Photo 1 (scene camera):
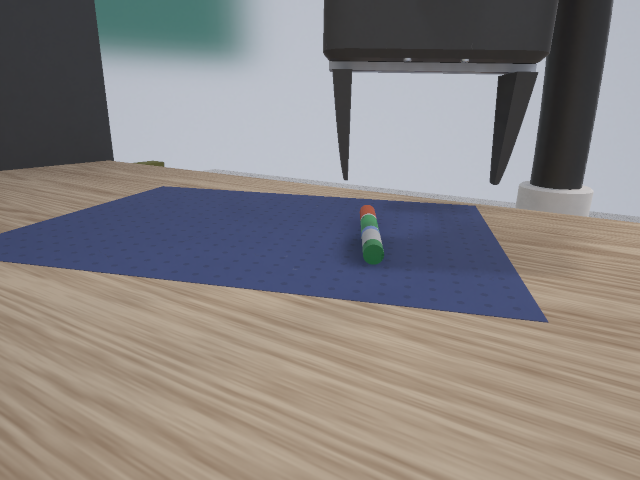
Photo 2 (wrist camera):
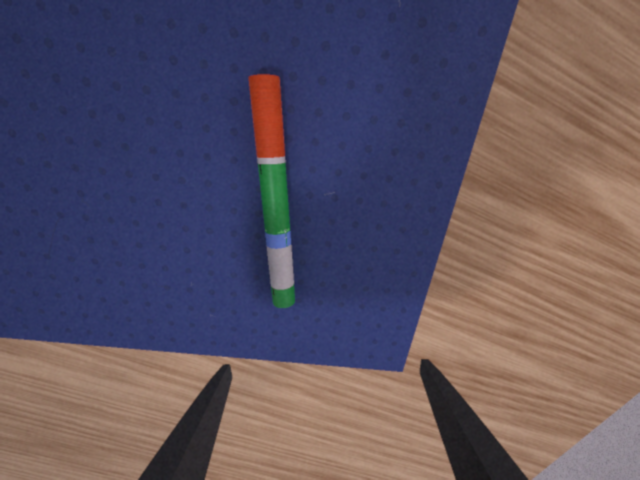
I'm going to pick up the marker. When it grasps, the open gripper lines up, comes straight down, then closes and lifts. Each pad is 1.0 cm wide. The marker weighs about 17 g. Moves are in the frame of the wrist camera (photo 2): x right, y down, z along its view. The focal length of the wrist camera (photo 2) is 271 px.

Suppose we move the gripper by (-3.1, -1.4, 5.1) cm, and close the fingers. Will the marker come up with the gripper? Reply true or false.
false

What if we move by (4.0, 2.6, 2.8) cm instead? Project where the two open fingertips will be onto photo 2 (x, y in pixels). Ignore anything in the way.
(309, 389) and (467, 384)

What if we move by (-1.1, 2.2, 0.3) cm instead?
(212, 407) and (396, 402)

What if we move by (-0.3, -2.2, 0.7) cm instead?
(230, 324) and (410, 319)

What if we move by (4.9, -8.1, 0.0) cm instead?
(324, 218) and (513, 212)

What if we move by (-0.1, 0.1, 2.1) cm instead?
(240, 355) and (405, 350)

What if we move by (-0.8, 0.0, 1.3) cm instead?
(225, 358) and (398, 354)

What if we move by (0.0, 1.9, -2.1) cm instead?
(215, 434) and (437, 428)

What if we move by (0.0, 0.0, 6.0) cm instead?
(257, 331) and (390, 327)
